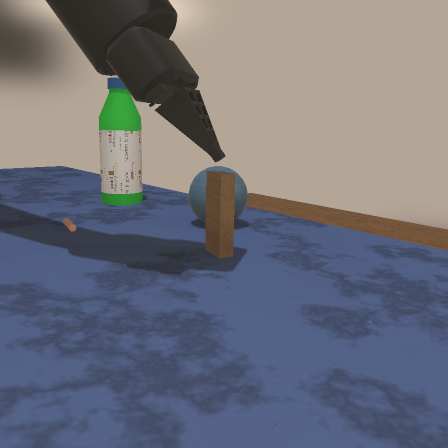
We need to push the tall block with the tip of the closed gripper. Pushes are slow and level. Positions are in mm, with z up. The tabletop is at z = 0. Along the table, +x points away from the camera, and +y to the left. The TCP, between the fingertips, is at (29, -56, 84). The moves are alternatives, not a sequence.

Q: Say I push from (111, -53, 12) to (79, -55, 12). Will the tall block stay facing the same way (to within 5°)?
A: Yes.

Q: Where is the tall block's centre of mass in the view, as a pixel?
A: (219, 213)

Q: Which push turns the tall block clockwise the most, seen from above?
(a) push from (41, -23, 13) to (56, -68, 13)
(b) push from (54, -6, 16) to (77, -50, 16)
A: (b)

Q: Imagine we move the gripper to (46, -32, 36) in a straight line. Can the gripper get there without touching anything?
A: Yes

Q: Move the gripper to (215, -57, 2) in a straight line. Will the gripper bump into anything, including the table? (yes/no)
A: yes
